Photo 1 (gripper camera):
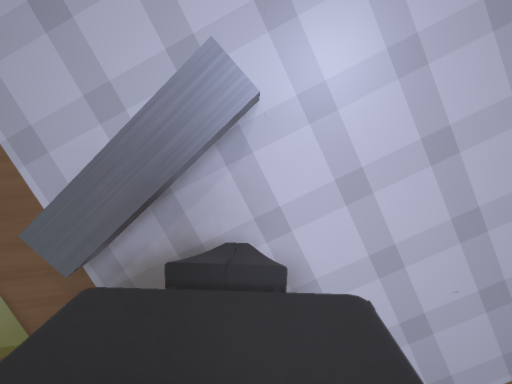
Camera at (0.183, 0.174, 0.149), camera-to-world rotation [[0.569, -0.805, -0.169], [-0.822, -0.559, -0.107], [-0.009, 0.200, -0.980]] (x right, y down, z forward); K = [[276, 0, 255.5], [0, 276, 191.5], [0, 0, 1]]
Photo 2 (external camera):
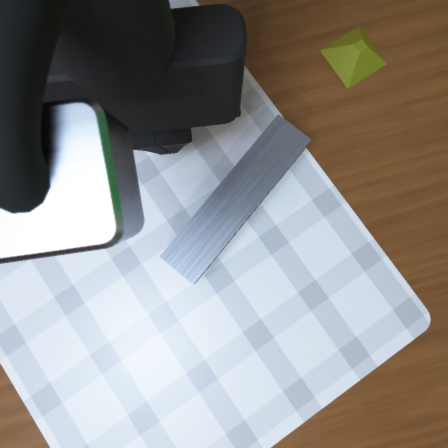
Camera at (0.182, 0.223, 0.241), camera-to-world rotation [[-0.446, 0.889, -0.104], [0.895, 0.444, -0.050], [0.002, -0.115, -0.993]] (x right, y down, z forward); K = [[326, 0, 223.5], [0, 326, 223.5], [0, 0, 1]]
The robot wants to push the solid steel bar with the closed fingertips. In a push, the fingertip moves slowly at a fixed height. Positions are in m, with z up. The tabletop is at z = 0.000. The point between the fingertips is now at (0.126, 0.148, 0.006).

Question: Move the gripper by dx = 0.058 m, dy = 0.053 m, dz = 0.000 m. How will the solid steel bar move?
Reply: It slides, and turns counterclockwise by about 20° (seen from above).

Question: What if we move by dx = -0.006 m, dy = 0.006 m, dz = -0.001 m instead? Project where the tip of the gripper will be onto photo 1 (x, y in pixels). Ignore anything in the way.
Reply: (222, 251)
